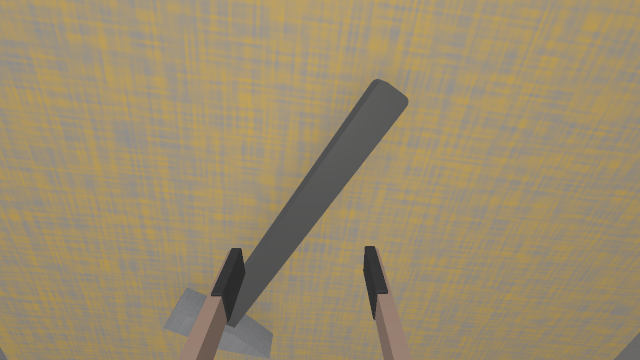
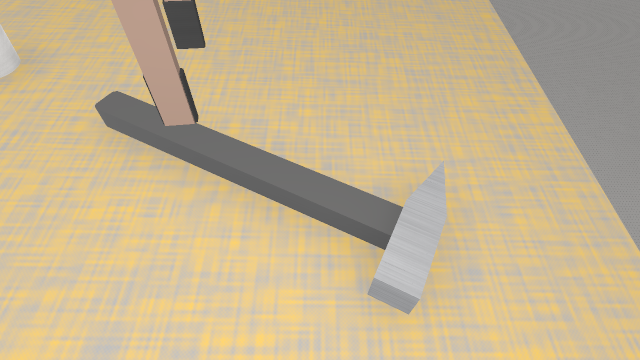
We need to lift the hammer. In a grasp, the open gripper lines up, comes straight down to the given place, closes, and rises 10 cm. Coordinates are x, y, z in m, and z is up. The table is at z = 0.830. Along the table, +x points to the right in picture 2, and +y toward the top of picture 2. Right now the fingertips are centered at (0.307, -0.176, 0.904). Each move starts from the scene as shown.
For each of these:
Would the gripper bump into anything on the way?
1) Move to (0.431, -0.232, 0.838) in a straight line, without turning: Yes
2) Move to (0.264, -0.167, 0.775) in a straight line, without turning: Yes
